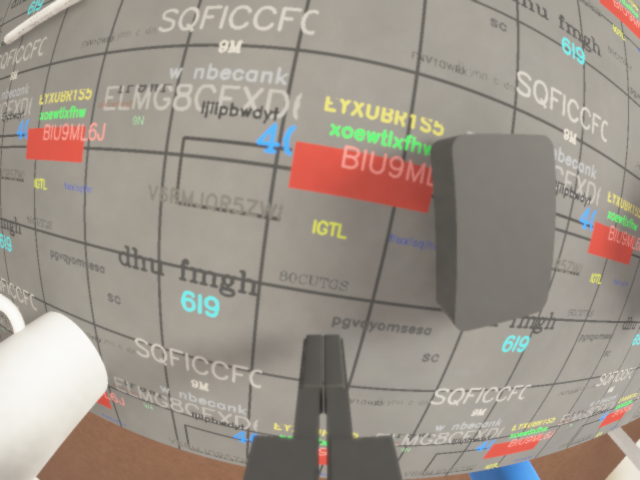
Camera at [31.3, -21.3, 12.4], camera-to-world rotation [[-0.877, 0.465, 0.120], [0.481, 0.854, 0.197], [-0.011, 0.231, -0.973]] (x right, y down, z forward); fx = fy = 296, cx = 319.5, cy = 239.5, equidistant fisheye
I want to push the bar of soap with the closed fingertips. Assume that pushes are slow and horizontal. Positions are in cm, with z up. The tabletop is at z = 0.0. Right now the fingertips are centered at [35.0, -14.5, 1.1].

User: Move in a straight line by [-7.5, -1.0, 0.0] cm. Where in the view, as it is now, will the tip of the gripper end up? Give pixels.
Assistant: [465, 251]

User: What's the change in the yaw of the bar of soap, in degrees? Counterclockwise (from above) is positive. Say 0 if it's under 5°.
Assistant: 0

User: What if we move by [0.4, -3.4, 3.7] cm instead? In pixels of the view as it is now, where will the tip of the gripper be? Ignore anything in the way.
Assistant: [257, 339]

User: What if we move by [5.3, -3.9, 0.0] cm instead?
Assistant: [183, 324]

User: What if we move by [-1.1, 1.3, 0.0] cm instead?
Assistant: [357, 358]

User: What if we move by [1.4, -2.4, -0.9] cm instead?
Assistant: [271, 309]
